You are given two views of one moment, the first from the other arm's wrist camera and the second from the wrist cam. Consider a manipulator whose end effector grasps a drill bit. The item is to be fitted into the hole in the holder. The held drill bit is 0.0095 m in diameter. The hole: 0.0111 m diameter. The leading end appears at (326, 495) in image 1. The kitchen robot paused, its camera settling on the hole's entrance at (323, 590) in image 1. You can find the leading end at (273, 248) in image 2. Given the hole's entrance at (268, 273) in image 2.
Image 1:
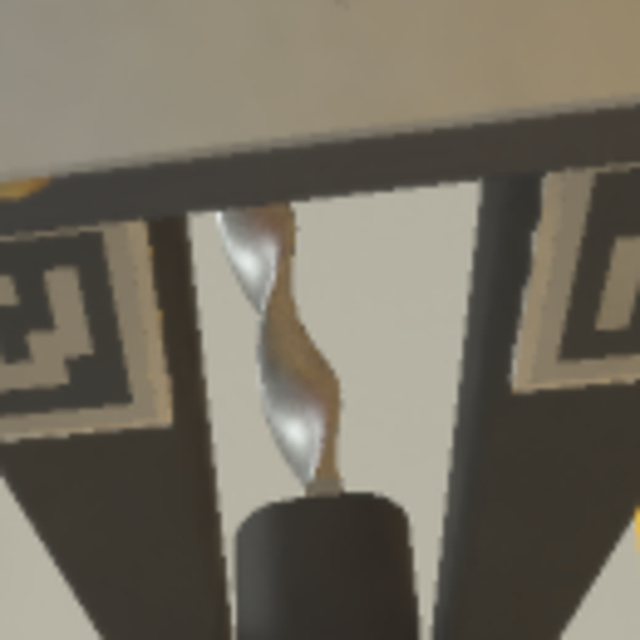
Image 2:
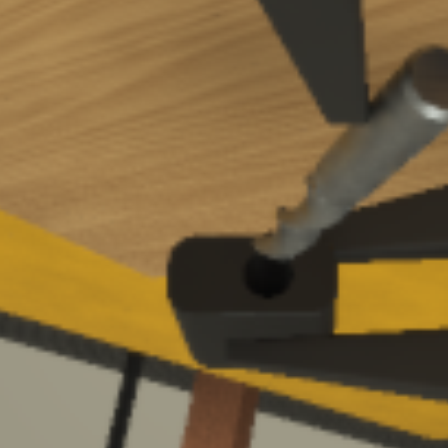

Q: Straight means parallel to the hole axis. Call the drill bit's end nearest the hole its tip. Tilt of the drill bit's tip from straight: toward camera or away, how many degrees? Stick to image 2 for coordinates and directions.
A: Away, 11°
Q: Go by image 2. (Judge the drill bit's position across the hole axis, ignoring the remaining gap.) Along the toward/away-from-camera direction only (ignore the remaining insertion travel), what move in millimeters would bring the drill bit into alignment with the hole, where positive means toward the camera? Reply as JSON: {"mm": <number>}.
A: {"mm": 0.9}
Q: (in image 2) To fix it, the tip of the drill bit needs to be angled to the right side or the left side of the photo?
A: It needs to be angled to the right side.
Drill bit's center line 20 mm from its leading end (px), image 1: (288, 347)
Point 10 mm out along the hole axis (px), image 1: (318, 521)
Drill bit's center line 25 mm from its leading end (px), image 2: (300, 220)
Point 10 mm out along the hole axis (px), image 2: (266, 257)
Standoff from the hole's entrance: 12.5 mm
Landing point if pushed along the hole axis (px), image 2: (275, 269)
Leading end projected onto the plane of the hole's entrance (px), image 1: (331, 580)
